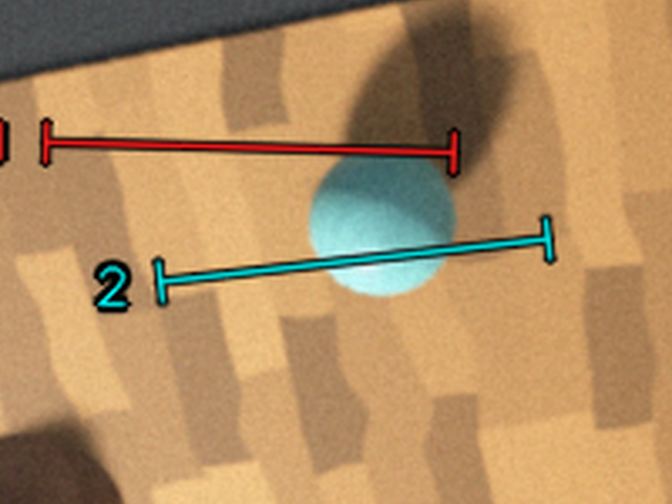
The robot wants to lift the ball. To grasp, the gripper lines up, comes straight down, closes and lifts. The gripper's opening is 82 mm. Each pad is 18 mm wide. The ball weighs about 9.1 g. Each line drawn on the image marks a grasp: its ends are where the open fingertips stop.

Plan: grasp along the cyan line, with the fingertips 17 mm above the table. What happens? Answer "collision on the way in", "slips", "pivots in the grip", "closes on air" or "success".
success
